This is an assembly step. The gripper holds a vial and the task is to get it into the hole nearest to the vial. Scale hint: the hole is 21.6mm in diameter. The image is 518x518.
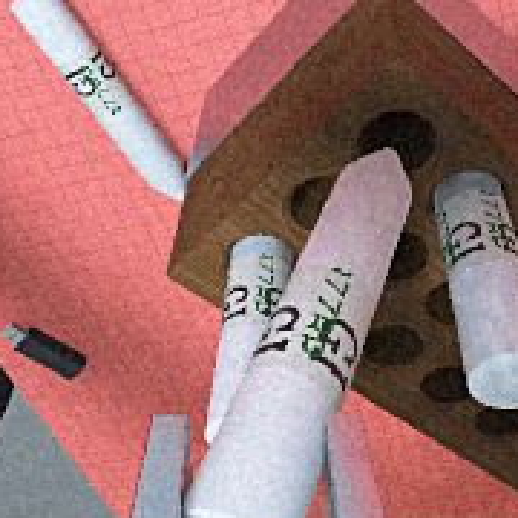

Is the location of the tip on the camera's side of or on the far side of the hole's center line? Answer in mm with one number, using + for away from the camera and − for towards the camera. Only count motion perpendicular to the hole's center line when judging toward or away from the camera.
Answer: 0.3
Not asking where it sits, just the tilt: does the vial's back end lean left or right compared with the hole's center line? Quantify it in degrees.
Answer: left, 16°
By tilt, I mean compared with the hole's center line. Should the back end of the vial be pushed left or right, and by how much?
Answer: Right, 16°
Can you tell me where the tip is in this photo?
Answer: [388, 155]
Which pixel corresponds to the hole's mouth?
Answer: [397, 147]
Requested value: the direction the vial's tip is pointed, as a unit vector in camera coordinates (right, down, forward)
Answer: [0.34, -0.60, 0.72]
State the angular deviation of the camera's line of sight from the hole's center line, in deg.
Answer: 33°
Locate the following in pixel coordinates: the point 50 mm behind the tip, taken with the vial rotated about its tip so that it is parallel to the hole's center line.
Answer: [403, 277]
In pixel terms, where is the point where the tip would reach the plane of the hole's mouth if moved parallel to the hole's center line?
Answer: [387, 149]
